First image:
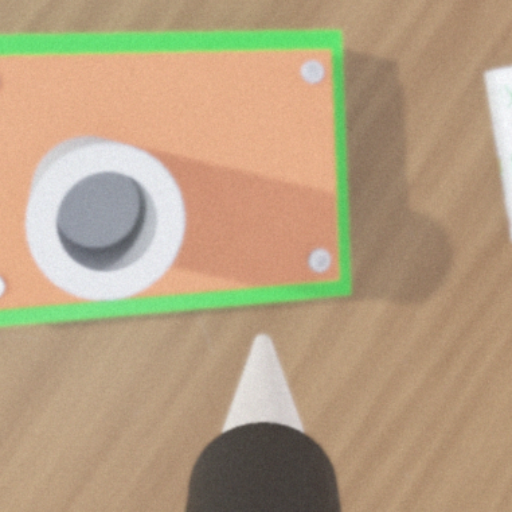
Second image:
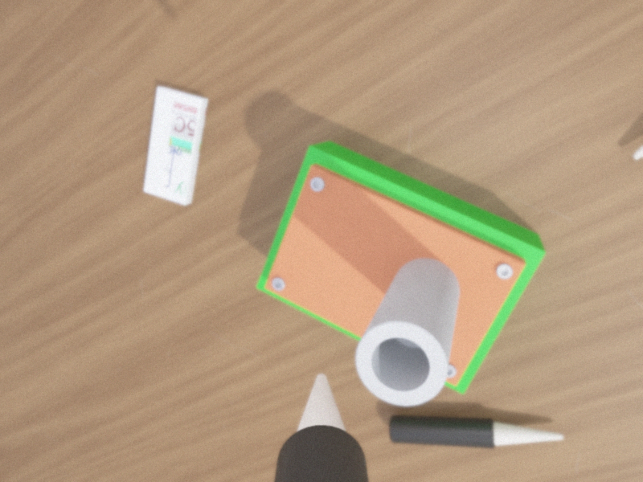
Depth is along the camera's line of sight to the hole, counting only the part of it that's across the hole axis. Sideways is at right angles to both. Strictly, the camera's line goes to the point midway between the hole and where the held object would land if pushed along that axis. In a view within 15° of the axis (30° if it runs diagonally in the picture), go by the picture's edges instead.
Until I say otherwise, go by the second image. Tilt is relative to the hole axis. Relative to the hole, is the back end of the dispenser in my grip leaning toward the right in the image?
Yes

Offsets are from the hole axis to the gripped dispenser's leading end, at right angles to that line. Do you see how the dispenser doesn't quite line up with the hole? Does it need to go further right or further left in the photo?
It needs to go further right.

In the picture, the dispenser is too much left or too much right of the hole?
Too much left

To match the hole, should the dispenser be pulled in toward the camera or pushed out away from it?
Pushed out

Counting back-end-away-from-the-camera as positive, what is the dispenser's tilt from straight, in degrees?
-10 degrees

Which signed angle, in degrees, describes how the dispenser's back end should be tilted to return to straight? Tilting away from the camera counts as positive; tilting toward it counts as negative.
+10°
